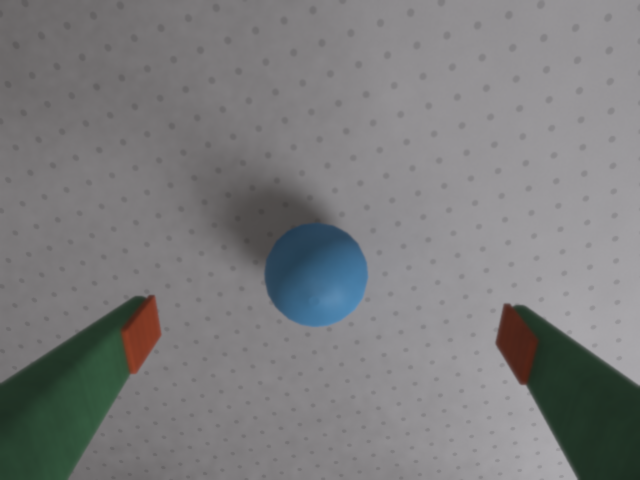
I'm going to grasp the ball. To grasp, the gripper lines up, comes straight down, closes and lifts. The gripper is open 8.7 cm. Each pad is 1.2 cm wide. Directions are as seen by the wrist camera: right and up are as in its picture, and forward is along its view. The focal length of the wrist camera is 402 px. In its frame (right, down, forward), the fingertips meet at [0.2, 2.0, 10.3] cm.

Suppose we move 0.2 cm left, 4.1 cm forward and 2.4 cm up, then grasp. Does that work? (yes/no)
no

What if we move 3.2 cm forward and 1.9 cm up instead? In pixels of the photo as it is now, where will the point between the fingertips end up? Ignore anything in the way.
[325, 244]

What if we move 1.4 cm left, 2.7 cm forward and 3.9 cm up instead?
[282, 180]

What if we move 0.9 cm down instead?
[327, 355]

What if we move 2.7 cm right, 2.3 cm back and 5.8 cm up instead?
[462, 49]

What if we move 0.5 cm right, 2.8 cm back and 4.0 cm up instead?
[356, 133]

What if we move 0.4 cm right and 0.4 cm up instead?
[341, 302]

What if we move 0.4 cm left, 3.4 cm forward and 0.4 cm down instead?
[314, 309]
